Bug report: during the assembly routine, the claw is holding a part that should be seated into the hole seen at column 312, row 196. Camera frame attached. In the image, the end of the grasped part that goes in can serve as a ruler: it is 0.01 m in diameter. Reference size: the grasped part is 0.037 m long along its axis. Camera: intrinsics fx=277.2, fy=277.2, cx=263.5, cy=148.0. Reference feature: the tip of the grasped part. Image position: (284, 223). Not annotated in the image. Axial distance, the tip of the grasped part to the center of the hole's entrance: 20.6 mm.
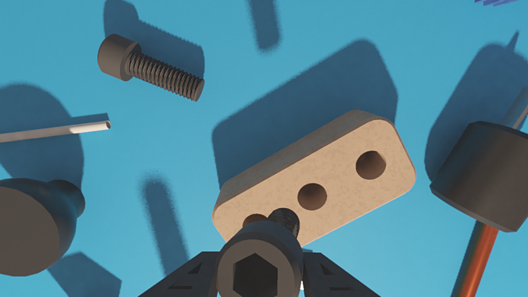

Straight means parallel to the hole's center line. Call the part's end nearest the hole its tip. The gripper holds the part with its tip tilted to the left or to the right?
The tip is tilted to the right.
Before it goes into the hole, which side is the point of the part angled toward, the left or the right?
It's angled toward the right.
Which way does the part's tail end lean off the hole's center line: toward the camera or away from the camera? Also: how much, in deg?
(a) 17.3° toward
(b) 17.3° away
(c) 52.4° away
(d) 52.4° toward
a
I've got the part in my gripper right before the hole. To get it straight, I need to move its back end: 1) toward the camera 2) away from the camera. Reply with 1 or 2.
2
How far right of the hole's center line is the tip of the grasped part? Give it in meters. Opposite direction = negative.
-0.011
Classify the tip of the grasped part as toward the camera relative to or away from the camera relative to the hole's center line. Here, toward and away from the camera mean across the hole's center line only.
toward
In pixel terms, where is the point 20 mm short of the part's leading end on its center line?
(272, 245)
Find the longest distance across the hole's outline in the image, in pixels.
30
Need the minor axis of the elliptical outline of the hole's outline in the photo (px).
27
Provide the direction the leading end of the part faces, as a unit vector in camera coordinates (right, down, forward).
[0.21, 0.01, 0.98]
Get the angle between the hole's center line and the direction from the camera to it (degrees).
25.9
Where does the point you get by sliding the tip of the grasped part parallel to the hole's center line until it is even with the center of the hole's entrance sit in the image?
(280, 195)
